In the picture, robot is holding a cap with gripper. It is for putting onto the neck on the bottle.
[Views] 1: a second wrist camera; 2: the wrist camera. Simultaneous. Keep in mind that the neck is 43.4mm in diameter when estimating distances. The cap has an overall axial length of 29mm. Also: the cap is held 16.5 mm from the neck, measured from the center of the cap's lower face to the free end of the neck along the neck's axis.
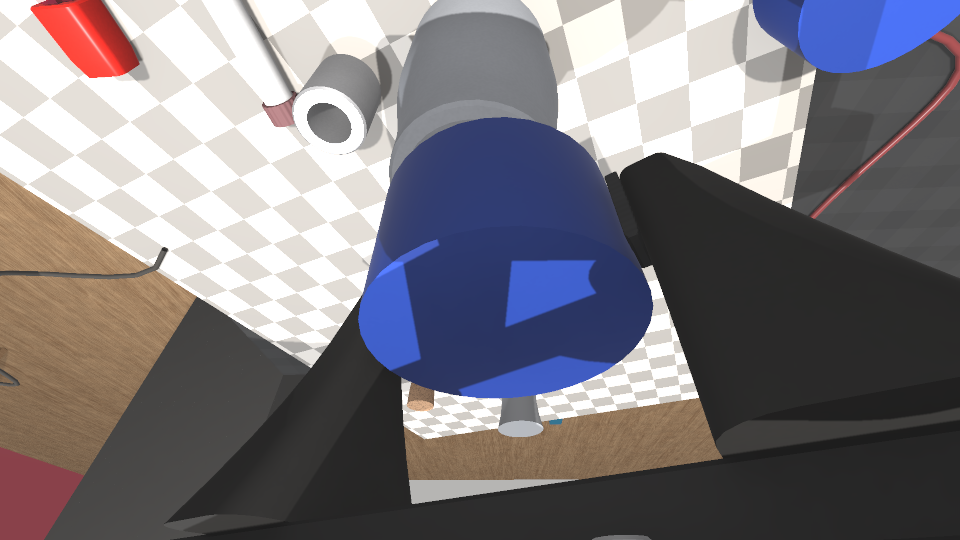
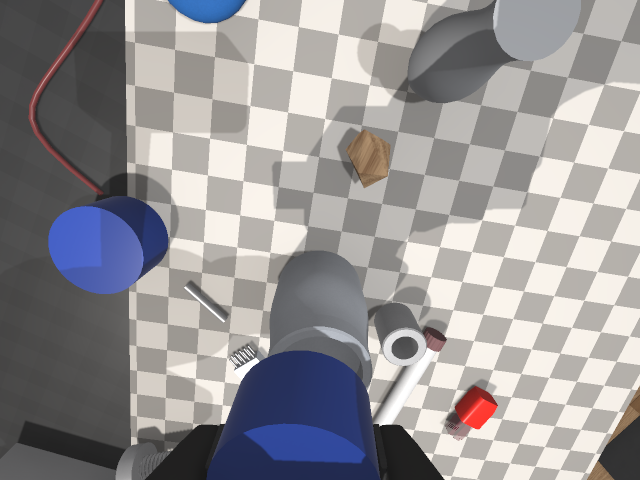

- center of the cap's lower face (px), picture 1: (496, 221)
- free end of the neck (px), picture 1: (475, 186)
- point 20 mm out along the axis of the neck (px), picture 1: (473, 242)
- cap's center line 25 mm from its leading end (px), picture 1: (503, 314)
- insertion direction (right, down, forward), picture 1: [0.01, -0.74, 0.67]
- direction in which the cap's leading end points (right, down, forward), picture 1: [-0.02, -0.73, 0.69]
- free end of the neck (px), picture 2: (318, 374)
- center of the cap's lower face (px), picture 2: (302, 406)
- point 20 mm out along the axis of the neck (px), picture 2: (318, 415)
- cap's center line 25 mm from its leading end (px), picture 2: (295, 476)
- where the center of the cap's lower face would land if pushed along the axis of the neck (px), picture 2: (304, 374)
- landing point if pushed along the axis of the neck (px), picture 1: (494, 177)

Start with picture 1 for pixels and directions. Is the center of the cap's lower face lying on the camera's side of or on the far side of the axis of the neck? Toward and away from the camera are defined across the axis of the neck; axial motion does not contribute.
camera's side

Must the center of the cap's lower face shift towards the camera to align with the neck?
no

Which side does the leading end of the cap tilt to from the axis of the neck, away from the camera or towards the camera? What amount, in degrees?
away, 1 degree
